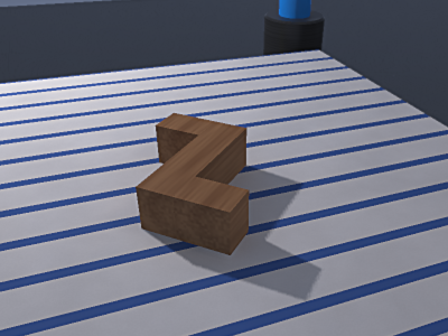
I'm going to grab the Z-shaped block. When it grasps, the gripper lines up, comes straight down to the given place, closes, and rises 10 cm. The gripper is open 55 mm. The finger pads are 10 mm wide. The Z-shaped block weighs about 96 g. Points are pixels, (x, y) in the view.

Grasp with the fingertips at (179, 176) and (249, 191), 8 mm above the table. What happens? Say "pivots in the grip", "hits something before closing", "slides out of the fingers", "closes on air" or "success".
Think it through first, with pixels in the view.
Way in: clear.
The fingers overlap it by 25 mm from their tips.
Width at the pads: 27 mm
Once gripped, the pads press on it head-on.
Weight: about 96 g
Center of mass: (198, 174), 5 mm horizontally from the middle of where it's gripped
The pads can hold that.
Answer: success
